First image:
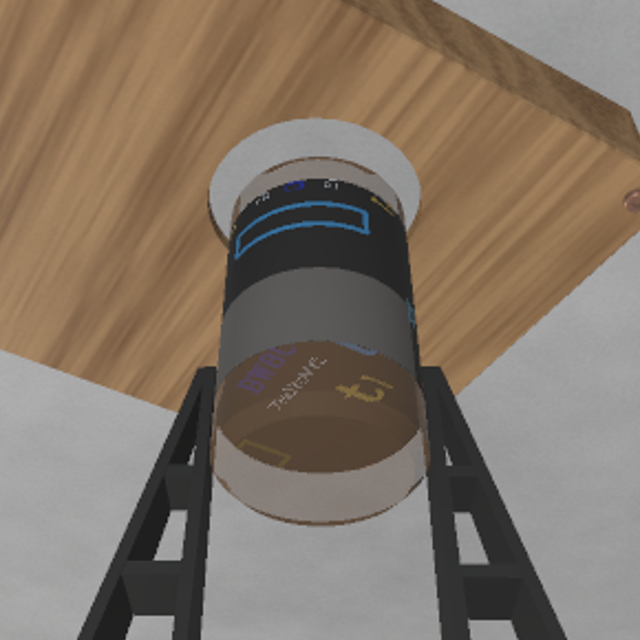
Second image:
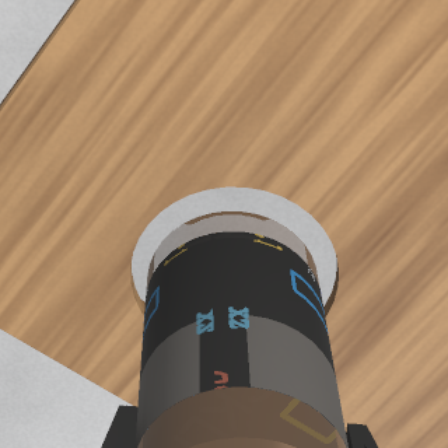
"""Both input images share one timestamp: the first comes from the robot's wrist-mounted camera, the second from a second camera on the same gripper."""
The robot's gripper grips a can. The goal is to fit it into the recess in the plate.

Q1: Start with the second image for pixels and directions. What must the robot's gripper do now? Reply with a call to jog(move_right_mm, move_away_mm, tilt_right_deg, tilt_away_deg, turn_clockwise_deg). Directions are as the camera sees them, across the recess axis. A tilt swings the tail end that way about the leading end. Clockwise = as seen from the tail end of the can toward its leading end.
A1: jog(0.4, 1.2, 0, 0, 0)
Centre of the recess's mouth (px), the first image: x=314, y=207
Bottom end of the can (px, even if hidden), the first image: x=317, y=218
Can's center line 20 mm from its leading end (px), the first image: x=318, y=306
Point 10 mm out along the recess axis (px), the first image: x=314, y=248
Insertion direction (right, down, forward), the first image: [0.04, -0.70, 0.72]
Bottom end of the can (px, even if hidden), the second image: x=231, y=276
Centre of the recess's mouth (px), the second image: x=234, y=276
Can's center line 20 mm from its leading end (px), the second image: x=236, y=363
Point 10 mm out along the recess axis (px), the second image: x=236, y=317
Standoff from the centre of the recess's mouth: 1 mm
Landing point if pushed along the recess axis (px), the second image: x=231, y=270
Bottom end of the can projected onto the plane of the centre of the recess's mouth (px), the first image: x=317, y=213
